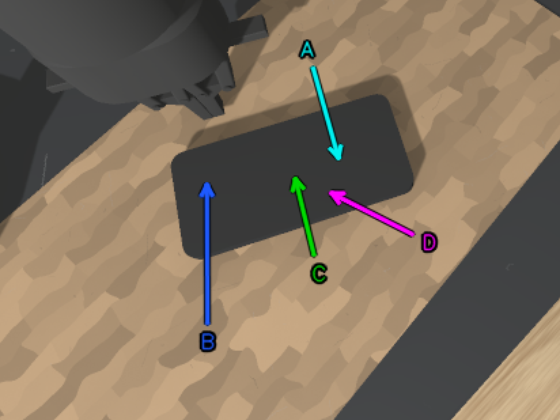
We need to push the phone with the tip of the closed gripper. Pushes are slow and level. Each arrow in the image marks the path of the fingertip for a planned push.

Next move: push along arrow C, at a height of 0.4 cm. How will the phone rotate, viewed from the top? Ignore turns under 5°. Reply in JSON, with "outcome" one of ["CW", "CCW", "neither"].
{"outcome": "neither"}
